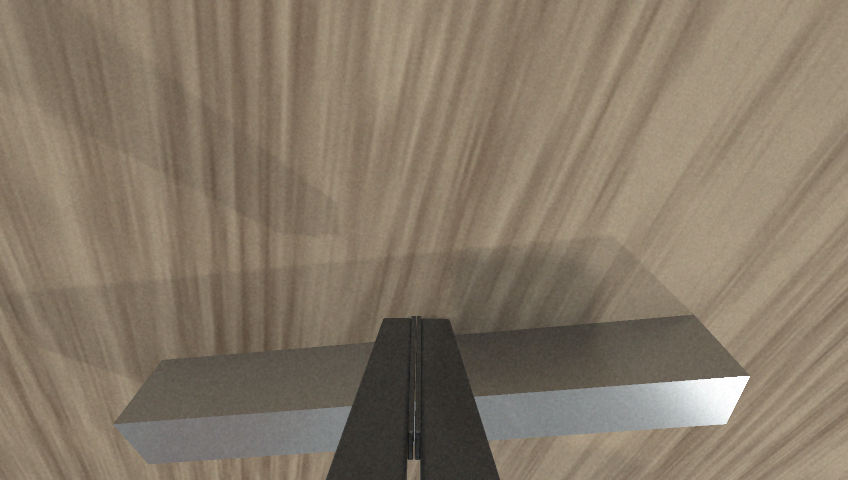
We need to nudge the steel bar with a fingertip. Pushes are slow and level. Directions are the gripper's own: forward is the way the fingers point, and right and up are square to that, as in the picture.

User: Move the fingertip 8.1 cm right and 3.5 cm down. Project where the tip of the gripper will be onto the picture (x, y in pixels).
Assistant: (670, 413)

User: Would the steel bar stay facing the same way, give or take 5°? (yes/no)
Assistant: no

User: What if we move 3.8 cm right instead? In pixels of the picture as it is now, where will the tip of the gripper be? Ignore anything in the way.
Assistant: (558, 331)

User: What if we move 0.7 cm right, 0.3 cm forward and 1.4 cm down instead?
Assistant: (439, 358)

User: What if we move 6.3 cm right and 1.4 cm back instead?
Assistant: (680, 377)

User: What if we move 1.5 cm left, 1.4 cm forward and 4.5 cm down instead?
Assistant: (374, 391)

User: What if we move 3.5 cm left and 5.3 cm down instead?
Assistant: (311, 444)
